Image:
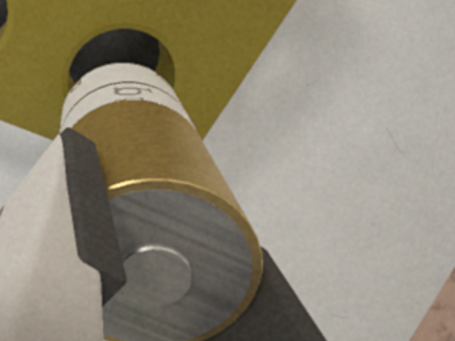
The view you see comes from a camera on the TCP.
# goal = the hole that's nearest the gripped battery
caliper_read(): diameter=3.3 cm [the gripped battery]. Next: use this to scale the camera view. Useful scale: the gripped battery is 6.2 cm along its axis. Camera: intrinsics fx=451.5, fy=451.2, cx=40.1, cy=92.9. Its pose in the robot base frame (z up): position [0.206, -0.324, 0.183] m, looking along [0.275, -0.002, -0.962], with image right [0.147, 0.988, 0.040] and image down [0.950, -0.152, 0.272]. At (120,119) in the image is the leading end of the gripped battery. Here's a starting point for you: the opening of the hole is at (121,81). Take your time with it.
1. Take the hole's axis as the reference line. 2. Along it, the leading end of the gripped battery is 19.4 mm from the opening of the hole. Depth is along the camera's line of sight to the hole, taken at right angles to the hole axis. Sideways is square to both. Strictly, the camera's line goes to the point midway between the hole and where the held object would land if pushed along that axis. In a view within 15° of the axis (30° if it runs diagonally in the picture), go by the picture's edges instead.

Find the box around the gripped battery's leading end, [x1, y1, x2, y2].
[62, 63, 179, 170]
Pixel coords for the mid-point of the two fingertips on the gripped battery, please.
(136,230)
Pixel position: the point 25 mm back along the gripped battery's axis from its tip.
(129,161)
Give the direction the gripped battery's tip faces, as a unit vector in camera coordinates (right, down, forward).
[0.08, -0.34, 0.94]
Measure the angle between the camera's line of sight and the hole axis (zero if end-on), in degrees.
24°
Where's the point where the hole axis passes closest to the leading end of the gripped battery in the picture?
(131,108)
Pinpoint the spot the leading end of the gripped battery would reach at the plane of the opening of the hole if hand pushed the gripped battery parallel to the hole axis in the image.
(112,91)
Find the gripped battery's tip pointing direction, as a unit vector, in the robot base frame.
[-0.05, 0.13, -0.99]
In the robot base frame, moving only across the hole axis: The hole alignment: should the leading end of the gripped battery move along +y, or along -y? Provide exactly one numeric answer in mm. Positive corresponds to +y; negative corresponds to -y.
3.2
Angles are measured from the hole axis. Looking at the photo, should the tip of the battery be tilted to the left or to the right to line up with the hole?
To the left.
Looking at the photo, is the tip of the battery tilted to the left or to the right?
To the right.
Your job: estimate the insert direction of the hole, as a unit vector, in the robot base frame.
[-0.14, 0.08, -0.99]
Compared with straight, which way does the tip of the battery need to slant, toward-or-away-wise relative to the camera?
Toward the camera
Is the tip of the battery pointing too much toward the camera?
No
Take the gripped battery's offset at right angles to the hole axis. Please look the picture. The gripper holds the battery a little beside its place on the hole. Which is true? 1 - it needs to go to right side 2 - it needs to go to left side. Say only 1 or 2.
1
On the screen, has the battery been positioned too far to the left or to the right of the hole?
It has been positioned too far to the left.
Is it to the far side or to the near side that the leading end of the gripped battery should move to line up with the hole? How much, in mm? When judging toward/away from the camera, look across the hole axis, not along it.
near side, 2.3 mm
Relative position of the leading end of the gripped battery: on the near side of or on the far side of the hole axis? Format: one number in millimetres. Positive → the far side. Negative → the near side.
2.3
